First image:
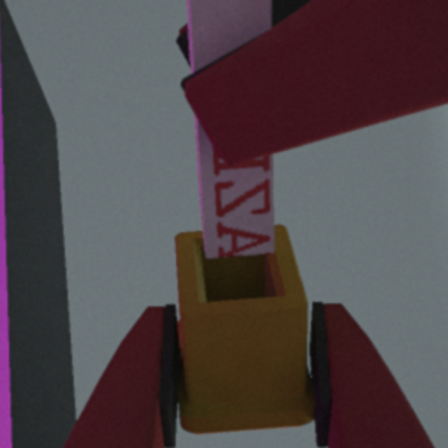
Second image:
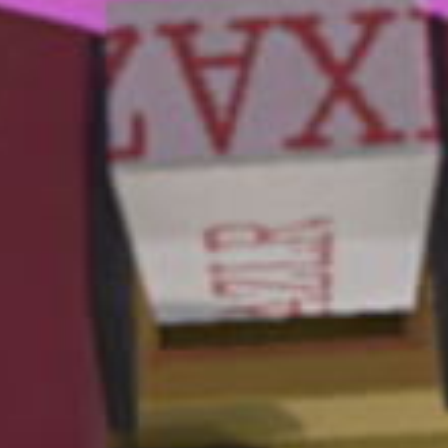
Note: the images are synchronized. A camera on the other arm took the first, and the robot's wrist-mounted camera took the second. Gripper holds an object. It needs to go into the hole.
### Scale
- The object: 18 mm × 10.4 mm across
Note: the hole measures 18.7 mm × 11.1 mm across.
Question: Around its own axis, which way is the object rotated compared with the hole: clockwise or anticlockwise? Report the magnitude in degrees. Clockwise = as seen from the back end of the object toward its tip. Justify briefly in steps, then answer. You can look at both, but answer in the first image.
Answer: Across its tip, its midline runs from [206, 232] to [264, 227]
Matched to the hole, that would run from [206, 232] to [264, 227]
So it's rolled about 0°
=> 0 degrees
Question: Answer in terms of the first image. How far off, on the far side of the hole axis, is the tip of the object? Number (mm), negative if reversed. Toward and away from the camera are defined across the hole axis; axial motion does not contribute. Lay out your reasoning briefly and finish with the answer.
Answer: The first image: tip at [235, 230], hole at [236, 265]
The second image: tip at [279, 244], hole at [281, 266]
Let g be the gap along the axis, d the offset away from the first image's camera, and s the offset to the right in the first image
s ≈ 0.0 mm
In the first image it looks 5.6 mm out along the axis: 0.87 g + 0.5 d = 5.6
In the second image it looks 0.0 mm across the axis (right is positive): 1.0 d - 0.06 s = 0.0
Solving: g = 6.4 mm, d = 0.0 mm
=> 0.0
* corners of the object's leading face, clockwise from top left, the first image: [203, 209], [258, 204], [270, 253], [209, 258]
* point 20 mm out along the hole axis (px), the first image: [232, 150]
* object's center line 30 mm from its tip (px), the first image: [227, 39]
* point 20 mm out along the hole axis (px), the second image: [276, 194]
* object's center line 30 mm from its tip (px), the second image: [272, 121]
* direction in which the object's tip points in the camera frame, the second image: [0.07, 0.29, 0.95]
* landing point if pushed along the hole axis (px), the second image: [281, 266]
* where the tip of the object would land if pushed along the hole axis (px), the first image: [236, 265]
